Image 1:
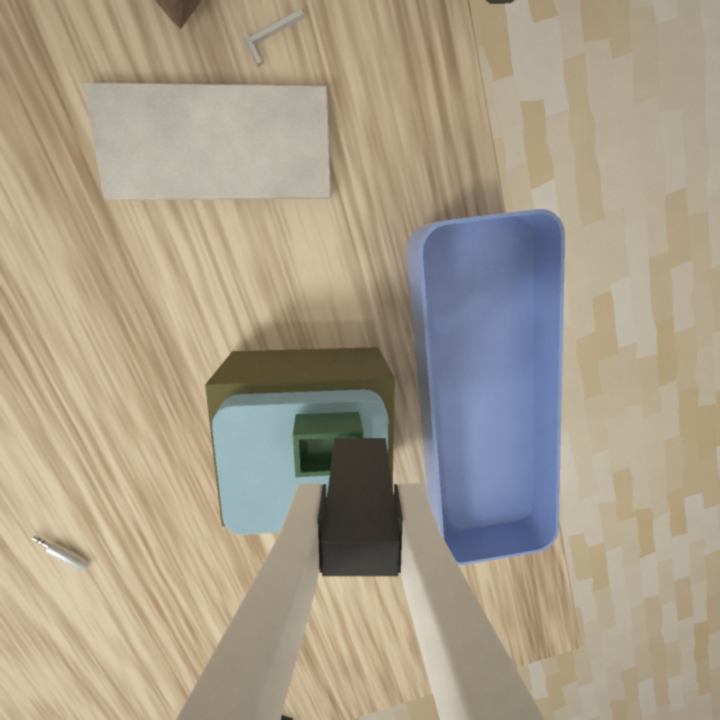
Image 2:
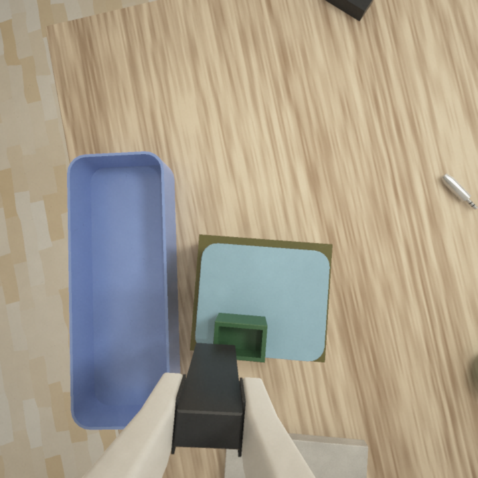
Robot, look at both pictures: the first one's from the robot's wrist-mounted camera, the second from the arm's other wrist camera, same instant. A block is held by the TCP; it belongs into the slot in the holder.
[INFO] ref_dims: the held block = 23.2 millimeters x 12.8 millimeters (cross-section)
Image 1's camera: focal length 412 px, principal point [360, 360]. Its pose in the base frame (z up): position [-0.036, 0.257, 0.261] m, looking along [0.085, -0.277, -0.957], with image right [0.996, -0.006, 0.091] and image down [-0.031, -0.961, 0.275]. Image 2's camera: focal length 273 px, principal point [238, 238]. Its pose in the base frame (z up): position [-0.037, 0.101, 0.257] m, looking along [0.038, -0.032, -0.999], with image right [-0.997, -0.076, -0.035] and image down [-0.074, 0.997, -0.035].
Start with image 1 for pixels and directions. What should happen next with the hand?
Swing the block's tail end 5° right, pivoting on its leading end. Shift the block 15 mm left and 5 mm away from the camera. Then slide it straight in.
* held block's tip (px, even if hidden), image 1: [360, 450]
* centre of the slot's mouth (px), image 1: [329, 454]
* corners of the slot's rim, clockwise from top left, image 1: [298, 439], [357, 436], [358, 469], [300, 472]
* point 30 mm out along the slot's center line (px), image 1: [330, 491]
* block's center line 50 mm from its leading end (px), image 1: [360, 521]
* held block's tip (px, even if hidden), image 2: [214, 354]
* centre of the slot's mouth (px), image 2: [239, 342]
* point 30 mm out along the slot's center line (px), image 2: [237, 361]
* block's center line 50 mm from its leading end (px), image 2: [210, 401]
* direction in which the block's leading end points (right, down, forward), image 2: [-0.05, 0.03, 1.00]
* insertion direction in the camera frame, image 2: [0.04, 0.03, 1.00]
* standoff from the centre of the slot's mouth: 8 mm
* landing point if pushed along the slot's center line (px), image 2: [216, 349]
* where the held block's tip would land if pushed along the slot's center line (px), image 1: [358, 442]

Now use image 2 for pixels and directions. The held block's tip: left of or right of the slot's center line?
left

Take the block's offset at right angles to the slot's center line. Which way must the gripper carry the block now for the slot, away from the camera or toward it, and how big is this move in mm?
Toward the camera, 8 mm.

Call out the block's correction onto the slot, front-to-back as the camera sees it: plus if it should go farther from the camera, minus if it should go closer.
-8 mm
